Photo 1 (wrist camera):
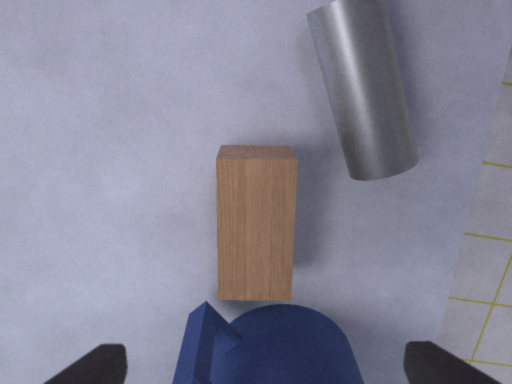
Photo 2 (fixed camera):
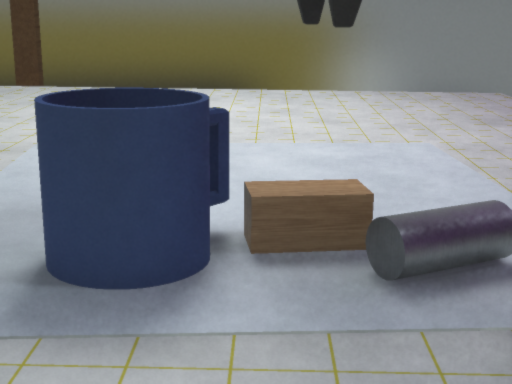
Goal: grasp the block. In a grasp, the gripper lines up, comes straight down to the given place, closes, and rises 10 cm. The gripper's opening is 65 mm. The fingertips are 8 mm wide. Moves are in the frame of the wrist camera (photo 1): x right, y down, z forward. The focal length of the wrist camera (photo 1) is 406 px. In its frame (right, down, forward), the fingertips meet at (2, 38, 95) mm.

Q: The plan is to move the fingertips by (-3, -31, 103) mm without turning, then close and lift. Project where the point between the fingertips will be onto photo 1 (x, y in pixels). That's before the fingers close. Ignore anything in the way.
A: (255, 207)

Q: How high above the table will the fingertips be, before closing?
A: 15 mm

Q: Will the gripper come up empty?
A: No.

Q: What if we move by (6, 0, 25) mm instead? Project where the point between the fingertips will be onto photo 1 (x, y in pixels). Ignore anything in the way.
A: (282, 321)

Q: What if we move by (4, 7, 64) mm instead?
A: (271, 306)

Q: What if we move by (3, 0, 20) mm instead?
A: (274, 327)

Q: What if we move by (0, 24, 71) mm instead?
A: (261, 346)
